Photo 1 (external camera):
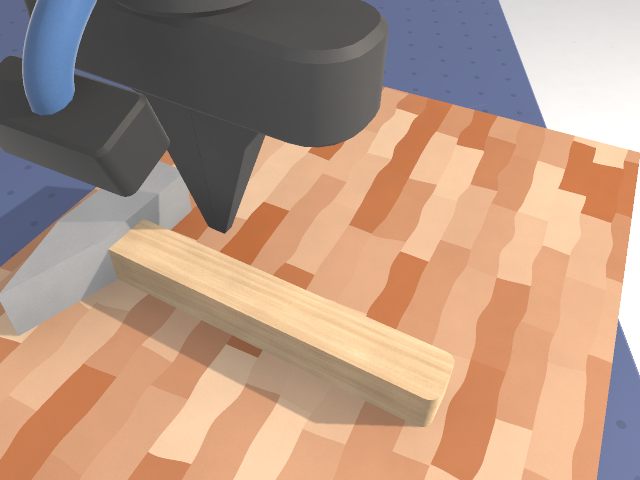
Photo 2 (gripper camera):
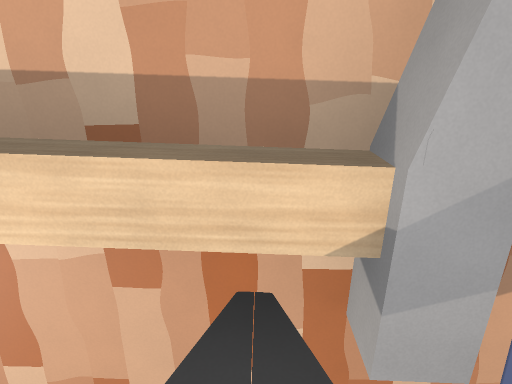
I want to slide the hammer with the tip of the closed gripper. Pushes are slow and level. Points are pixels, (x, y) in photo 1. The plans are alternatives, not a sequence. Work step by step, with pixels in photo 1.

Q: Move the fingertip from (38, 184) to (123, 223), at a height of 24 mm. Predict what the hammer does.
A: Center of mass: (126, 236)
The line of the push goes through the center of mass.
That leaves almost no lever to turn it.
Answer: It slides along with almost no turn.

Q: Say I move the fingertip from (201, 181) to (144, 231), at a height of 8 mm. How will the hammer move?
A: Center of mass: (126, 236)
The line of the push goes through the center of mass.
That leaves almost no lever to turn it.
Answer: It slides along with almost no turn.
